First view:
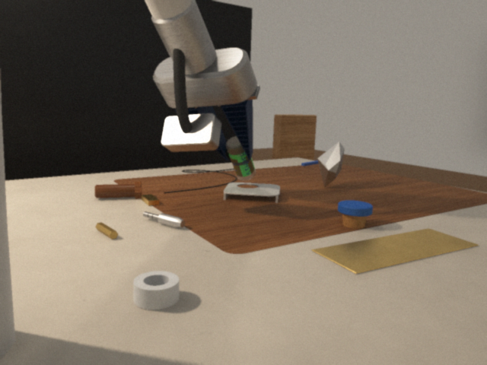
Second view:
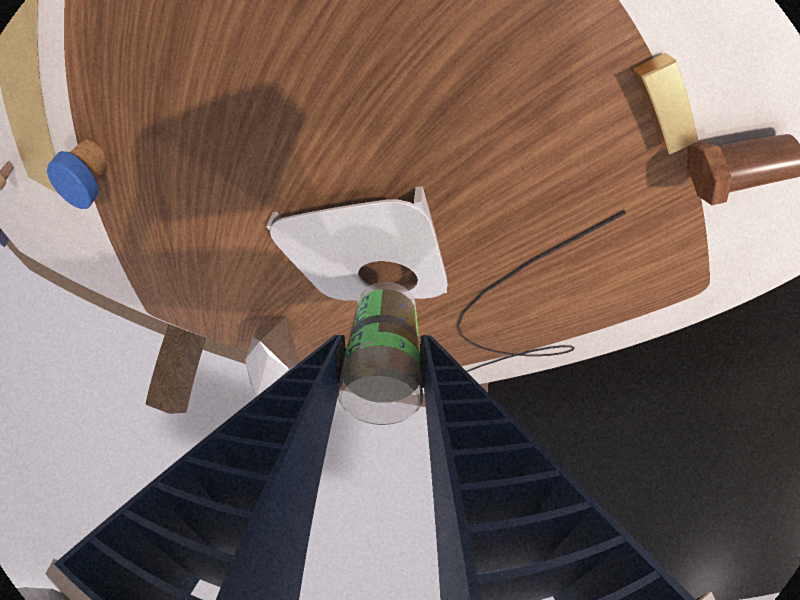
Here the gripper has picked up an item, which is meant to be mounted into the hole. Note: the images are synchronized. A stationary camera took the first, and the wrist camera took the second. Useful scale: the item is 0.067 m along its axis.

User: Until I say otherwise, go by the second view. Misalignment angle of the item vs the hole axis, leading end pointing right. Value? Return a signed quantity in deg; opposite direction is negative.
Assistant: -2
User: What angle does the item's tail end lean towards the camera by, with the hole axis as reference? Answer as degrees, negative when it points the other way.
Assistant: 34
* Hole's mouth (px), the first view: (247, 186)
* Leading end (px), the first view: (246, 174)
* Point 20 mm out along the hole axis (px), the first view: (248, 173)
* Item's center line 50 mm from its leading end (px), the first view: (238, 150)
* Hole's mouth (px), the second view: (387, 278)
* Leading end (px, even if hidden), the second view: (386, 306)
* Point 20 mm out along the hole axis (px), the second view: (382, 310)
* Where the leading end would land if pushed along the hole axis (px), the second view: (390, 277)
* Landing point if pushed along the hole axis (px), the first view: (246, 186)
